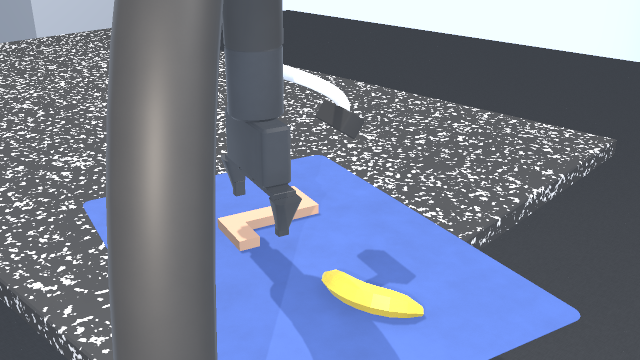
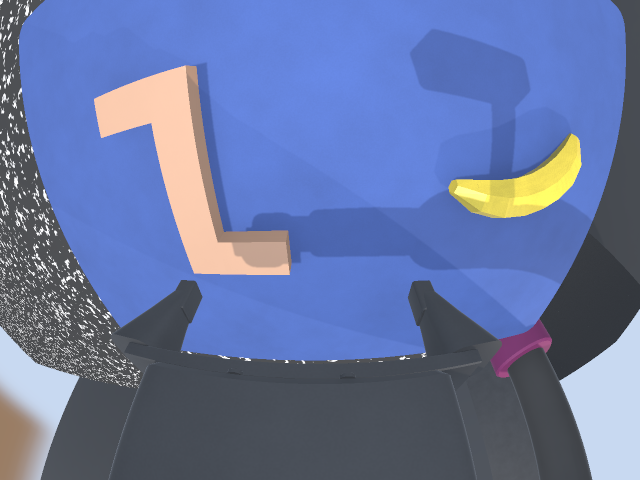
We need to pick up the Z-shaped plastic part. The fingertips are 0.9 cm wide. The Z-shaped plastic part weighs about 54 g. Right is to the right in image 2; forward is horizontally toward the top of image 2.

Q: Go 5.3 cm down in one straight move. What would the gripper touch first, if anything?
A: The Z-shaped plastic part
